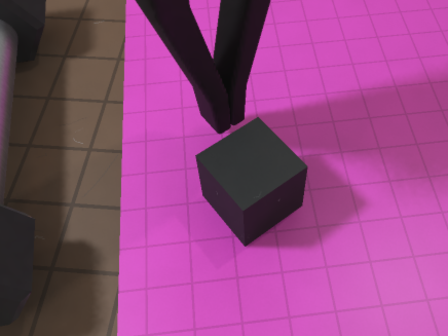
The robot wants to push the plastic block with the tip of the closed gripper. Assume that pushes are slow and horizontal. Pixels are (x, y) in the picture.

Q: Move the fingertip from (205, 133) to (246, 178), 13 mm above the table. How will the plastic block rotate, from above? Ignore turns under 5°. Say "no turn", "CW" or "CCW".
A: no turn
